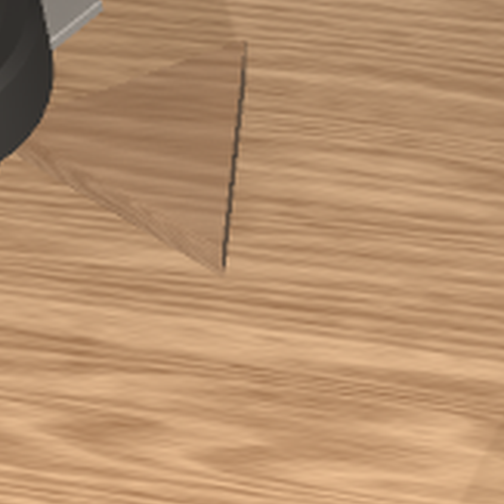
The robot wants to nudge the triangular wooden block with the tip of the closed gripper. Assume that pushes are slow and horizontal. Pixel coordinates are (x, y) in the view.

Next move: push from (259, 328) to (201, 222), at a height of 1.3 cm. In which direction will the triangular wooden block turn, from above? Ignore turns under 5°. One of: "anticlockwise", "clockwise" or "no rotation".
no rotation
